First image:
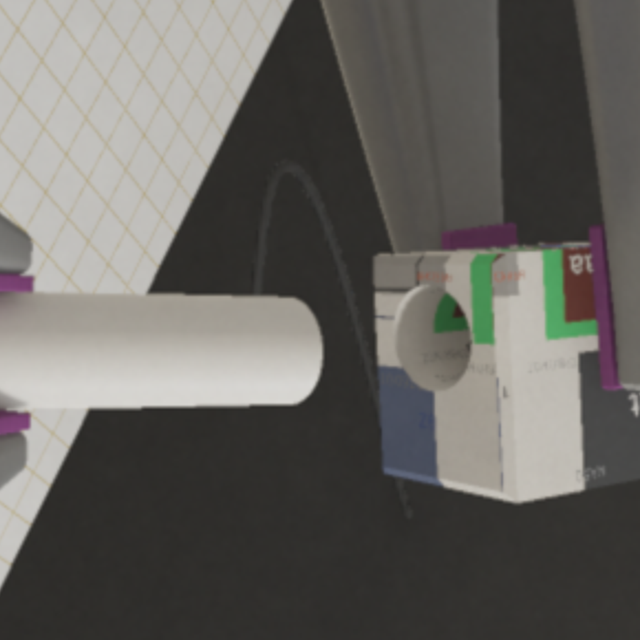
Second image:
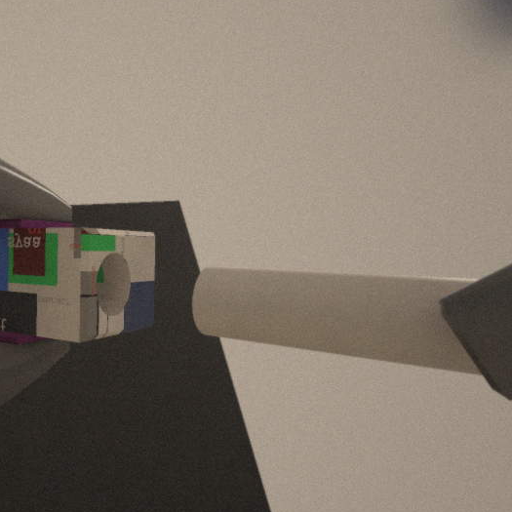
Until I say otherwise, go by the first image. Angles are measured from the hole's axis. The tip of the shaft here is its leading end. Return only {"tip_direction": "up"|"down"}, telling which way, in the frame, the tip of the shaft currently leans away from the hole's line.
{"tip_direction": "down"}
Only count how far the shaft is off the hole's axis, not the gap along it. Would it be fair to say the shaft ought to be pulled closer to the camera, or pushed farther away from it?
pulled
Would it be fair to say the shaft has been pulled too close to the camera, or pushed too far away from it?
pushed
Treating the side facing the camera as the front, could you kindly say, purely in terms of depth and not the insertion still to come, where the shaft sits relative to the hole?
Behind it
